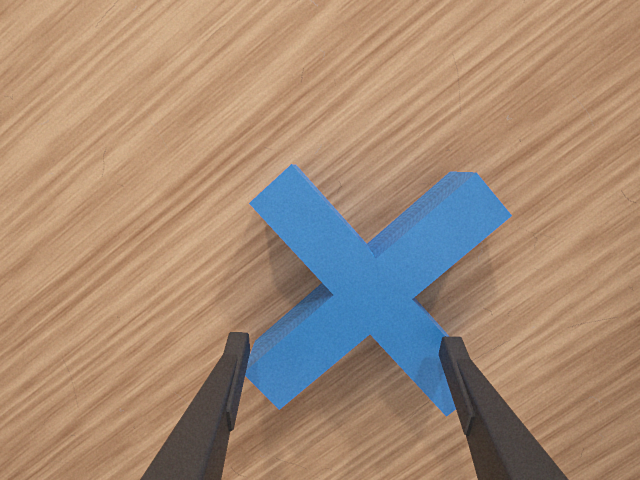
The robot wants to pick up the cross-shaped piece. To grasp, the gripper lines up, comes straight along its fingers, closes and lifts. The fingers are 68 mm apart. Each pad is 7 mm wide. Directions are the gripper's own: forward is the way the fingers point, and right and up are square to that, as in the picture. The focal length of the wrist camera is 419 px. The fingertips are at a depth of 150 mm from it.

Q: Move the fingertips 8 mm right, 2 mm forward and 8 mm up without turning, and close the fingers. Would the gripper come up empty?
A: Yes.

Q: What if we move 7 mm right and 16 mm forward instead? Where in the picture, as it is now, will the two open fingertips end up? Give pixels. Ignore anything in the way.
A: (273, 312) and (447, 316)

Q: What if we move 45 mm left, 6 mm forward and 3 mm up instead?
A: (127, 321) and (313, 325)
